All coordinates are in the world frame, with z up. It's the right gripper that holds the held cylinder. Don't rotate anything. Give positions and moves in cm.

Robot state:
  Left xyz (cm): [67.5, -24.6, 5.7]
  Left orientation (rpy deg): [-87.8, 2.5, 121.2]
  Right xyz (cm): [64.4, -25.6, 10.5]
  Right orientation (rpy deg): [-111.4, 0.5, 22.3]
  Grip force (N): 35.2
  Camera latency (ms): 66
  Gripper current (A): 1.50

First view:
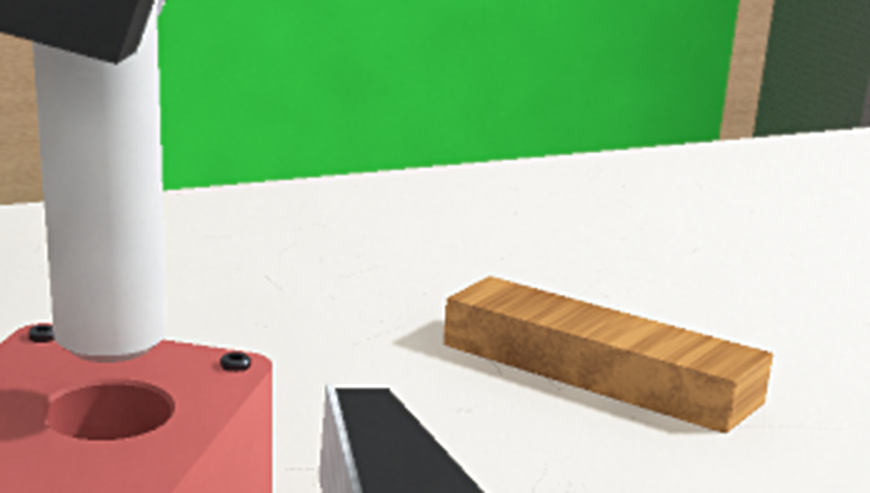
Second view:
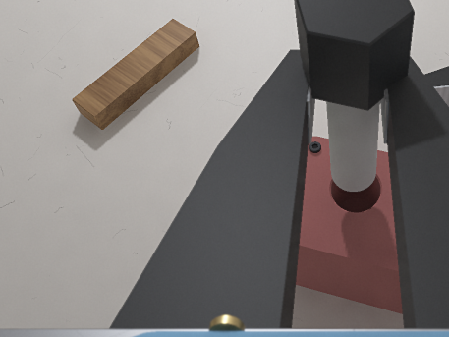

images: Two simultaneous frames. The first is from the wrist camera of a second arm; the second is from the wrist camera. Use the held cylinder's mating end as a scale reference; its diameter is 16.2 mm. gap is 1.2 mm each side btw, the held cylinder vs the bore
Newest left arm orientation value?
[-87.8, 2.5, 121.2]
